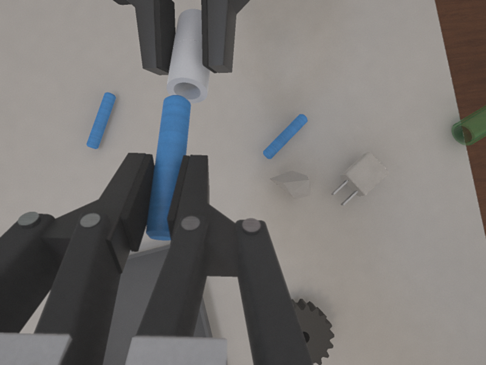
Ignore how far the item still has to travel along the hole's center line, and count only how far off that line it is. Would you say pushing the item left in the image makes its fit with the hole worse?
Yes
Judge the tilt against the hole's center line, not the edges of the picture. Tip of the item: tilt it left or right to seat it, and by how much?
Right by 2°
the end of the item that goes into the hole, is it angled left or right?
left
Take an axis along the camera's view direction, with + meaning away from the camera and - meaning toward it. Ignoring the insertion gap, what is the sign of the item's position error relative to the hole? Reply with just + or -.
-
